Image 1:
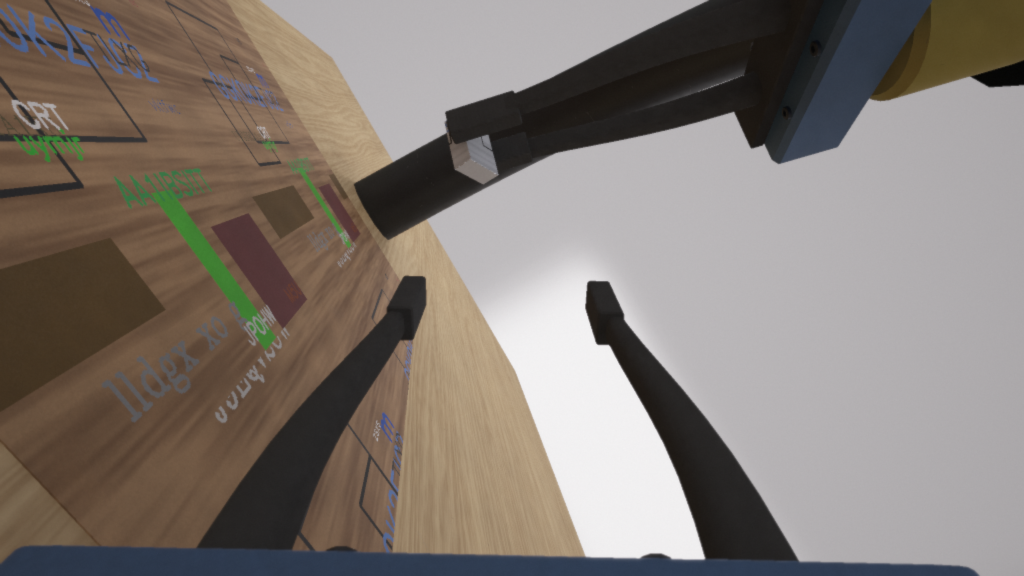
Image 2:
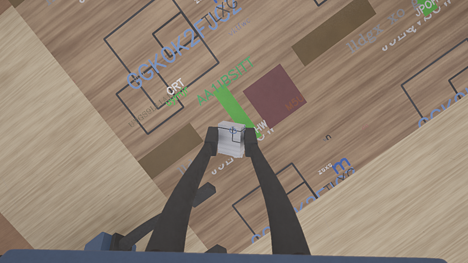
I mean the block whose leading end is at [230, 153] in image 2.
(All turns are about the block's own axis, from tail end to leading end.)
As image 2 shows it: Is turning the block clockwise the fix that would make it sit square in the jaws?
no

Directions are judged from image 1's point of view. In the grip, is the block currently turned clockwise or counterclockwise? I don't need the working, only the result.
counterclockwise

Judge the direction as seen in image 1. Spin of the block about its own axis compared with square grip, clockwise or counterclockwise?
counterclockwise
